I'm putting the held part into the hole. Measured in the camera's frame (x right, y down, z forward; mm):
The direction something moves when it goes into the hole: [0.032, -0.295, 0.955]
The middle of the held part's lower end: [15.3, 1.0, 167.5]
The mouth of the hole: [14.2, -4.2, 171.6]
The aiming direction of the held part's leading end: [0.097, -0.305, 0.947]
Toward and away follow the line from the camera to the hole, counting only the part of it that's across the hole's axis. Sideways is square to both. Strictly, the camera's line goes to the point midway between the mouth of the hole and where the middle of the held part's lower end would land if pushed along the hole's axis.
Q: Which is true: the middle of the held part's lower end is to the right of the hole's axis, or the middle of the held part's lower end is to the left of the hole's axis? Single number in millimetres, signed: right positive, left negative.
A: +0.6
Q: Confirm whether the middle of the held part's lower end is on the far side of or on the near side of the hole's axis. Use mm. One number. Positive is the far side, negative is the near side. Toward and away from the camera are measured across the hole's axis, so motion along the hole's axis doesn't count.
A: +3.9
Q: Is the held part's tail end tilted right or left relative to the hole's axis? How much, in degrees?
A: 3.8 deg left
